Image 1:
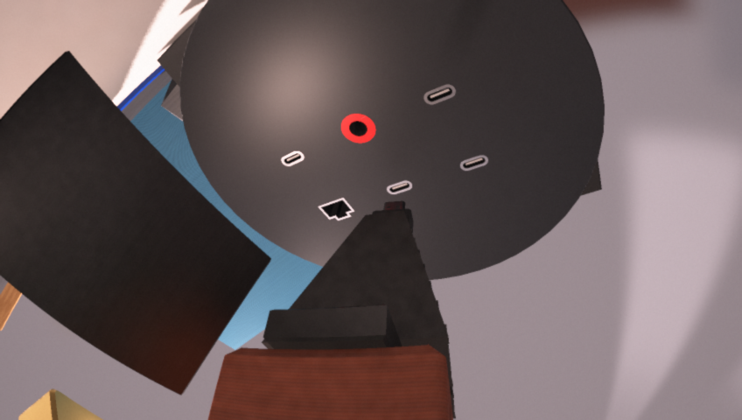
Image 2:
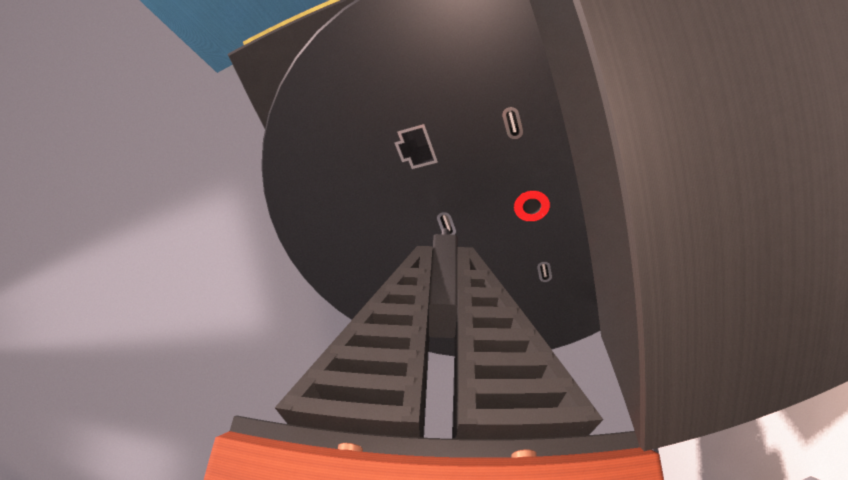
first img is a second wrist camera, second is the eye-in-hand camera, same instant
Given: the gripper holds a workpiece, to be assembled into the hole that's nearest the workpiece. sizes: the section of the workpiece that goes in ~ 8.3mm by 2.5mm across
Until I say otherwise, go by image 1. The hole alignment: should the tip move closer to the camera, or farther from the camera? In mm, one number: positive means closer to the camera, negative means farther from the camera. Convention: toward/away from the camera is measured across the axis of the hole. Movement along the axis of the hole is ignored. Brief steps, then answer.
Image 1: tip at (394, 203), hole at (399, 187)
Image 2: tip at (445, 237), hole at (446, 224)
Let g be the gap along the axis, d the offset away from image 1's camera, and s the offset to the right in image 1
s ≈ -1.0 mm
In image 1 it looks 6.2 mm out along the axis: 0.68 g + 0.73 d = 6.2
In image 2 it looks -0.1 mm across the axis (right is positive): -0.97 d - 0.23 s = -0.1
Solving: g = 8.8 mm, d = 0.3 mm
Answer: +0.3
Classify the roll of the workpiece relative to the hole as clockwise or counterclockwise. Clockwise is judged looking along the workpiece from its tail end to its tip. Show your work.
Across its tip, its midline runs from (384, 204) to (405, 202)
Matched to the hole, that would run from (385, 206) to (404, 200)
So it's rolled about 18° clockwise
Answer: Clockwise
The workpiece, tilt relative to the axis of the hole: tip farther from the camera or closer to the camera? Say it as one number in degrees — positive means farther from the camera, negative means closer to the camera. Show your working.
If it were straight, the workpiece would be seen about 45° from end-on
It's seen about 43° from end-on
Its tail end leans 45 - 43 = 2° closer to the camera, so its tip points farther from the camera
Answer: +2
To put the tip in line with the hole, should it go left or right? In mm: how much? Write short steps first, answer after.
Tip at (394, 203), hole at (399, 187)
Gap along the axis ≈ 8.9 mm
Pushed straight in, it lands at (397, 187)
Its miss has a component of 2.4 px left
Scale that way ≈ 2.5 px/mm
Offset = 2.4 / 2.5 = 1.0 mm
Answer: Right, 1.0 mm
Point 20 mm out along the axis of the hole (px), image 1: (394, 225)
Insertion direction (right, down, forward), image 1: [0.14, -0.72, 0.68]
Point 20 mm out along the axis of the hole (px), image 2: (443, 261)
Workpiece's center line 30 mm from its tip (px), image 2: (443, 303)
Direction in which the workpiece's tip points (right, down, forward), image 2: [0.06, -0.62, 0.78]
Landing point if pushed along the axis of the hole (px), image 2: (446, 222)
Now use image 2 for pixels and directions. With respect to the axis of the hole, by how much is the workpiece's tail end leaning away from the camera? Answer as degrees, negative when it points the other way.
+1
